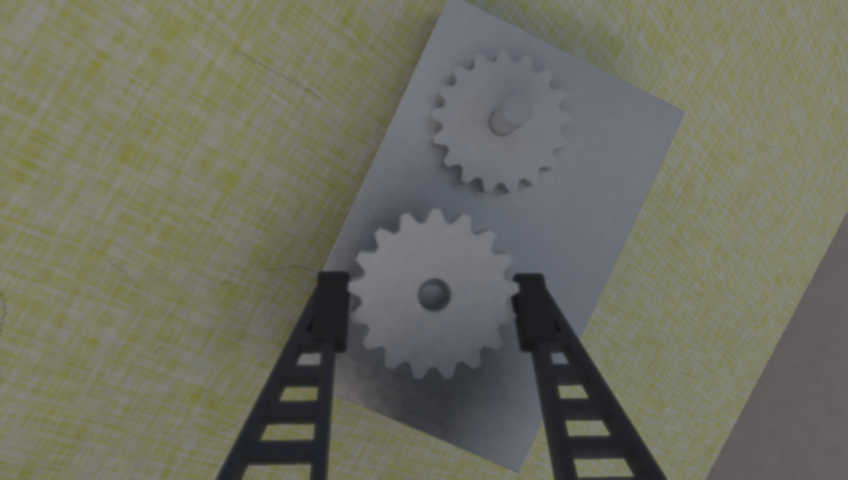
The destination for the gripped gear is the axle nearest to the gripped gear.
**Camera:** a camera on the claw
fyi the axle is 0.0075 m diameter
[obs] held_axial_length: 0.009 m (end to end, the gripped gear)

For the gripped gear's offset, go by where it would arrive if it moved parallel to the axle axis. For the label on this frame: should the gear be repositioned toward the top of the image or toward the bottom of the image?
Bottom
